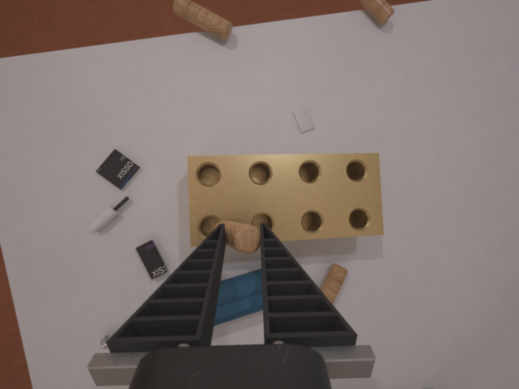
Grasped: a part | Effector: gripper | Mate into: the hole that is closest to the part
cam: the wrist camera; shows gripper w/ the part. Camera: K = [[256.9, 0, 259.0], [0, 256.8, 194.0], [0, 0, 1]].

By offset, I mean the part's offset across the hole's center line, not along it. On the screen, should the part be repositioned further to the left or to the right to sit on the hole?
It should be repositioned further to the left.
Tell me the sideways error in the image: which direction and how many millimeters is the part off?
Right, 12 mm
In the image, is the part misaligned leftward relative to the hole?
No
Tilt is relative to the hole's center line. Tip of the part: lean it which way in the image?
Right
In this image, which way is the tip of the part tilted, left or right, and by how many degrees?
Left, 15 degrees
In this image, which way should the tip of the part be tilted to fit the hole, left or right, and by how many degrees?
Right, 15 degrees
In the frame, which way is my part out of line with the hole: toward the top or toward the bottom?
bottom
